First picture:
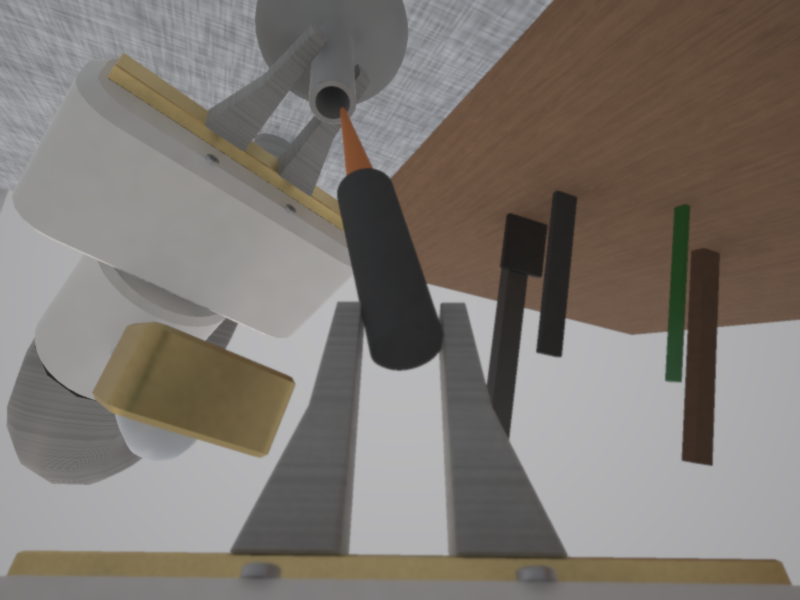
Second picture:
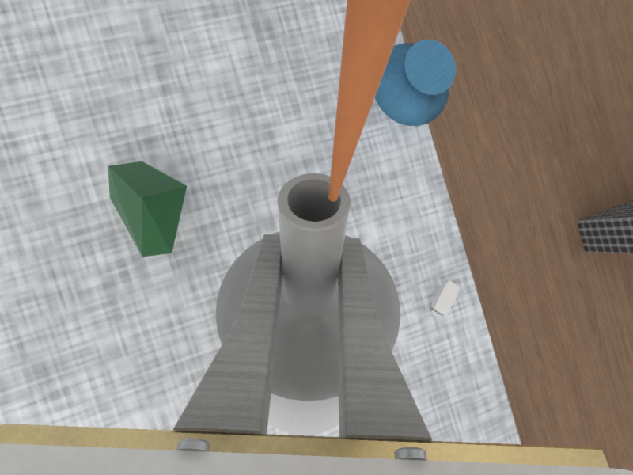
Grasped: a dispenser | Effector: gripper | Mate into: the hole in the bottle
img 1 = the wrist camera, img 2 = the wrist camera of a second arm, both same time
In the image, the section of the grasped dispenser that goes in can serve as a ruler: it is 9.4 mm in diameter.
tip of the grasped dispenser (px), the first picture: (342, 110)
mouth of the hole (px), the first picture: (332, 102)
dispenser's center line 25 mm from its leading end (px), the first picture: (353, 150)
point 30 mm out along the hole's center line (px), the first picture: (332, 153)
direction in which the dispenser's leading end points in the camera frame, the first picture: [-0.21, -0.73, 0.65]
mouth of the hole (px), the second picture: (314, 199)
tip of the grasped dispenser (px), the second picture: (332, 198)
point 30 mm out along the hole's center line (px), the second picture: (320, 75)
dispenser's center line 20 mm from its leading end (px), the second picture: (350, 119)
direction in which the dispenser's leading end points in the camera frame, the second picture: [-0.12, 0.60, 0.79]
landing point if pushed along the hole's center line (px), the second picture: (332, 199)
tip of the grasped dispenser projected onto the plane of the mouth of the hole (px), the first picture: (342, 109)
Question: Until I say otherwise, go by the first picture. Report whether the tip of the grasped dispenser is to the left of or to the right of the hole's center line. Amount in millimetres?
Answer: right, 3 mm
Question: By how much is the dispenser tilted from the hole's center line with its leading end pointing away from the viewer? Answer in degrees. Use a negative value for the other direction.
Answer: 1
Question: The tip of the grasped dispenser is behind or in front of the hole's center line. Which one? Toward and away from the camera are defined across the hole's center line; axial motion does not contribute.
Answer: behind
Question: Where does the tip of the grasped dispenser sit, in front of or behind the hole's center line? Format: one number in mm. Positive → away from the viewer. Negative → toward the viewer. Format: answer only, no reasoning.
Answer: 2
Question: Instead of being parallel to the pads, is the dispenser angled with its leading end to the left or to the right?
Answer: left
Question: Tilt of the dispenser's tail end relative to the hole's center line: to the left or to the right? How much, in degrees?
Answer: right, 7°
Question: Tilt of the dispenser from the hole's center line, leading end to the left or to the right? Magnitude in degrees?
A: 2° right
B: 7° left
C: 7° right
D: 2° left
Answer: B
